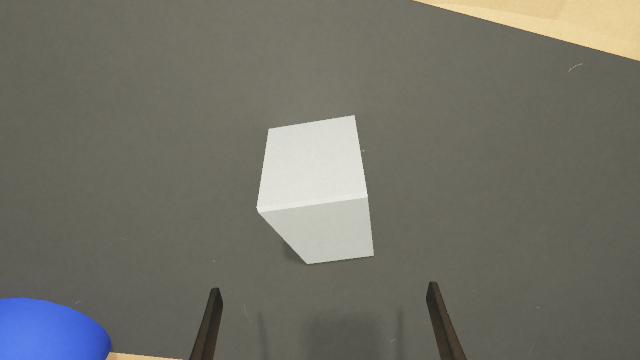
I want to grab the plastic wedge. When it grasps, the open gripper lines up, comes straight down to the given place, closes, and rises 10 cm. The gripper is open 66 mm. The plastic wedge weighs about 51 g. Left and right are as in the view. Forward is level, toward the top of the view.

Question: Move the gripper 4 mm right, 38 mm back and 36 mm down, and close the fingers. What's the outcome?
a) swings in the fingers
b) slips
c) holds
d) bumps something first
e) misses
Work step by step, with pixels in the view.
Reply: Open fingertips: [256, 280] and [404, 275]
Their height above the table: 16 mm
Way in: clear.
Between the pads: nothing. They close 7 mm short of it.
Answer: e

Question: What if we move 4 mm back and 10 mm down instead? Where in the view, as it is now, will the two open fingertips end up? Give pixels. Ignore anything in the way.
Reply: [228, 277] and [418, 272]

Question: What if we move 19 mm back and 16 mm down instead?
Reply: [236, 289] and [409, 284]

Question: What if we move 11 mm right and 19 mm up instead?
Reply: [248, 352] and [481, 346]

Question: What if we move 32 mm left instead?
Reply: [120, 297] and [327, 291]
